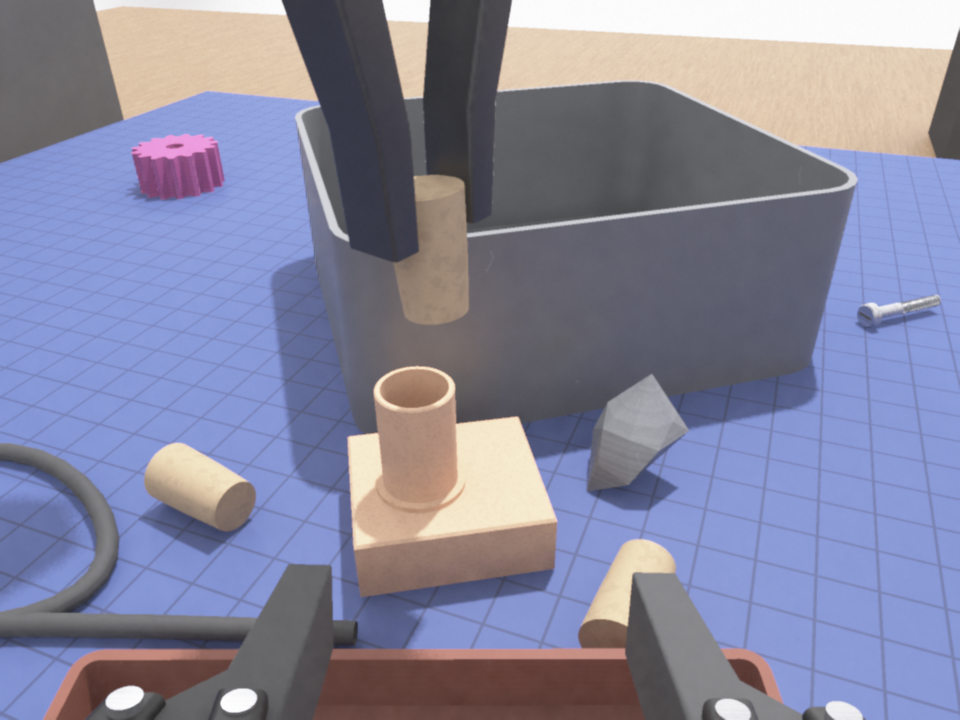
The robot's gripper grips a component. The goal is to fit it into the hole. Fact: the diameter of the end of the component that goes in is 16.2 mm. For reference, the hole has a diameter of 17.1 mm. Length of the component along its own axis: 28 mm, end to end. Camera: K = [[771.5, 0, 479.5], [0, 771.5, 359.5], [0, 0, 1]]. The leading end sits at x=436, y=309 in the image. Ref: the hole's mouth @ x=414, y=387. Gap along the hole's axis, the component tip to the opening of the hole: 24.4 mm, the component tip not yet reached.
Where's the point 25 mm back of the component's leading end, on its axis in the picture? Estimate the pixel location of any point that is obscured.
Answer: x=423, y=200
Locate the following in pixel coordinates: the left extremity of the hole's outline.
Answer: x=379, y=389
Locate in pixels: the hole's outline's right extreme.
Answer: x=449, y=385
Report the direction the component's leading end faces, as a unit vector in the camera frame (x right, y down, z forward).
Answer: [0.08, 0.86, 0.50]
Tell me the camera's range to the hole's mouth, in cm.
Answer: 19.0 cm
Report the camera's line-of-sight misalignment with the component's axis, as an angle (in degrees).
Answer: 64 deg
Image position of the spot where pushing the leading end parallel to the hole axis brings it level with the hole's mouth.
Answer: x=440, y=399
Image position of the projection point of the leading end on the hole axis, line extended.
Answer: x=408, y=299
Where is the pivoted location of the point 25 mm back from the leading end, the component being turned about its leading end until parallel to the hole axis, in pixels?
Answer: x=431, y=202
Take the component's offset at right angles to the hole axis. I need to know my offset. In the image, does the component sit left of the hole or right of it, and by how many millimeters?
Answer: Right of it, 6.2 mm
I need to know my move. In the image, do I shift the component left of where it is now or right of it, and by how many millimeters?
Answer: Left of it, 6.2 mm
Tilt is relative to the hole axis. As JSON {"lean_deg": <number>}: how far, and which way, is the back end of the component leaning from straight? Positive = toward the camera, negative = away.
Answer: {"lean_deg": -3}
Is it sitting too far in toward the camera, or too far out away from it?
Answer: Too far in toward the camera
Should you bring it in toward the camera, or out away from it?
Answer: Out away from it
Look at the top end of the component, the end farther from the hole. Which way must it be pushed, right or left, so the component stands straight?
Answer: Right
